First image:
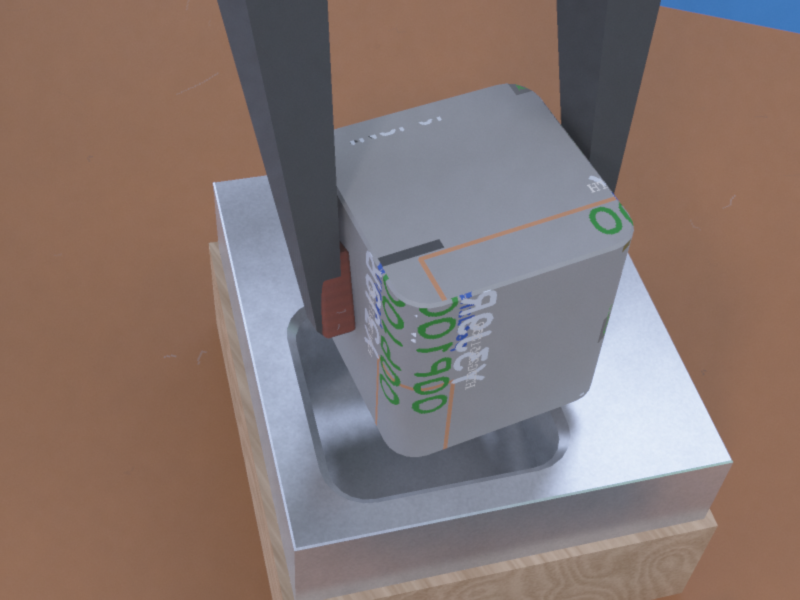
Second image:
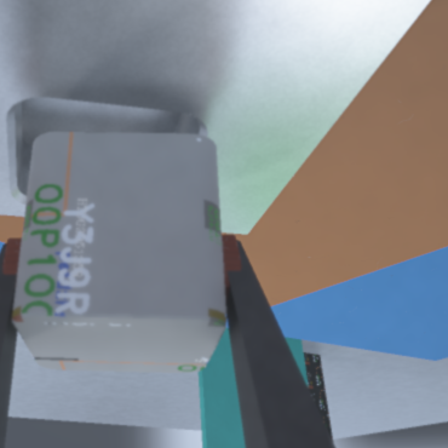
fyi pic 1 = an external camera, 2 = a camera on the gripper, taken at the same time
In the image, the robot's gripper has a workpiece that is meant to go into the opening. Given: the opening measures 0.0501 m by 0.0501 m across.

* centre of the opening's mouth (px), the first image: (424, 380)
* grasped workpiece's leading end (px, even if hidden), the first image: (453, 343)
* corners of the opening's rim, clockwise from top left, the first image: (289, 311), (499, 277), (571, 455), (337, 501)
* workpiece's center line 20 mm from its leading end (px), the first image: (459, 284)
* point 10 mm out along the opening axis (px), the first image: (428, 353)
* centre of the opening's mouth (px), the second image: (101, 166)
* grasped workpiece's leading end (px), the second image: (124, 184)
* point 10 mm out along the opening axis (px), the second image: (100, 195)
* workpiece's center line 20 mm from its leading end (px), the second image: (122, 246)
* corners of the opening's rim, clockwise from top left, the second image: (13, 99), (208, 120), (164, 215), (16, 203)
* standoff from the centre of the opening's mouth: 7.5 mm
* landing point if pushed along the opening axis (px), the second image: (124, 162)
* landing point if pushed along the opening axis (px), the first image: (449, 364)

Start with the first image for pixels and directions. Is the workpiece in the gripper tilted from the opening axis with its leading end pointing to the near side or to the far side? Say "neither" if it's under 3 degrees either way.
neither

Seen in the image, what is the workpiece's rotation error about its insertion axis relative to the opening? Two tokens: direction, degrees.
anticlockwise 9

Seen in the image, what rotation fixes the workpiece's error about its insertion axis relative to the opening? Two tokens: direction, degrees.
clockwise 9

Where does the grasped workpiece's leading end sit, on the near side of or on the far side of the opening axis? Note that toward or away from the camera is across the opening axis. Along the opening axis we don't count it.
far side

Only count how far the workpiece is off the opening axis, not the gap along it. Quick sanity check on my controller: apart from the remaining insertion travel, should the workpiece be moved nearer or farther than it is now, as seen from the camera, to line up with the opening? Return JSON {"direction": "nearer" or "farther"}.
{"direction": "nearer"}
